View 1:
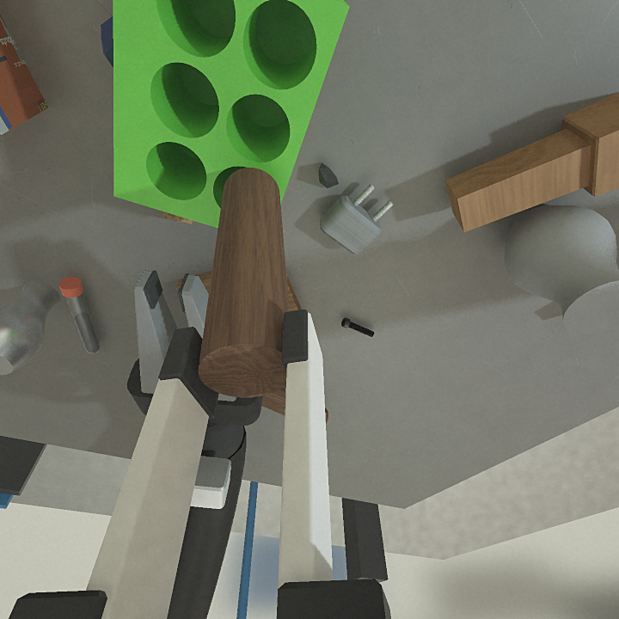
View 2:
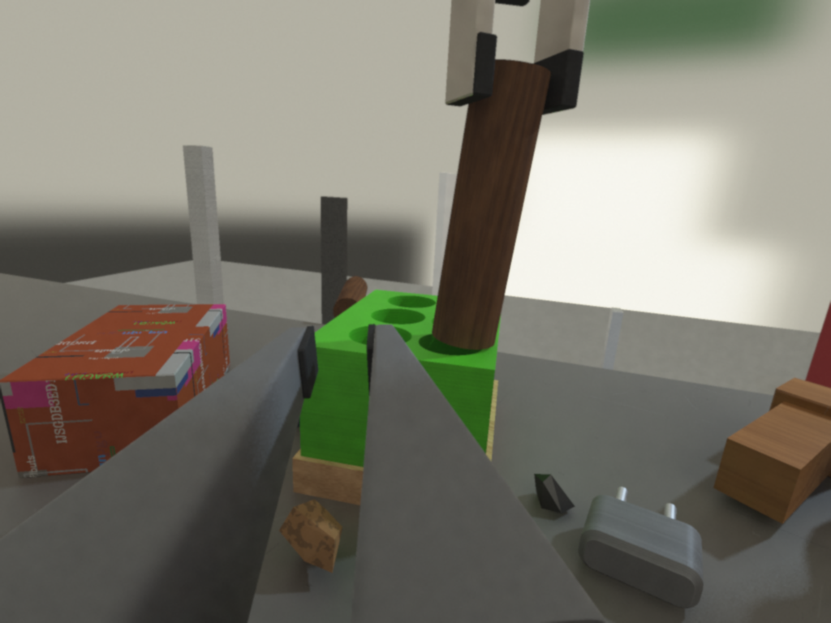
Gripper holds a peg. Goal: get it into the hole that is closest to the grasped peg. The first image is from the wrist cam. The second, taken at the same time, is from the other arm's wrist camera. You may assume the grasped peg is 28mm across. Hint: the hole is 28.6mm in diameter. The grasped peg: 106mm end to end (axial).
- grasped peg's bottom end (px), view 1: (251, 195)
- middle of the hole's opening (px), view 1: (241, 194)
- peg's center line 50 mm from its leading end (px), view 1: (250, 257)
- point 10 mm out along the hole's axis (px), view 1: (239, 203)
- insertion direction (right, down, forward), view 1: [0.00, -0.70, 0.71]
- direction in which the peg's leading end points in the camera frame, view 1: [-0.08, -0.73, 0.68]
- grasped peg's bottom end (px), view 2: (463, 336)
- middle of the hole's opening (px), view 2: (450, 343)
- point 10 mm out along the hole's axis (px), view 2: (452, 321)
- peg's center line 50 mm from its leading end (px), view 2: (484, 222)
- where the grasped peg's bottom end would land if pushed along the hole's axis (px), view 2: (462, 342)
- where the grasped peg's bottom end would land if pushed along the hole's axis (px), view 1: (252, 192)
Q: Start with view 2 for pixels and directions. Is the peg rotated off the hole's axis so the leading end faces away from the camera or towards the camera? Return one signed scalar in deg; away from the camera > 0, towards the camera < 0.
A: 1
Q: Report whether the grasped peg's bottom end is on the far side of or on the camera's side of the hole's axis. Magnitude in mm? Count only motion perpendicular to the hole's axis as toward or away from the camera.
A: far side, 2 mm
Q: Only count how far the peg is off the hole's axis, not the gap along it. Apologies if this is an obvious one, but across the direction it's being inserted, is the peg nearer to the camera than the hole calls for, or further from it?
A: further
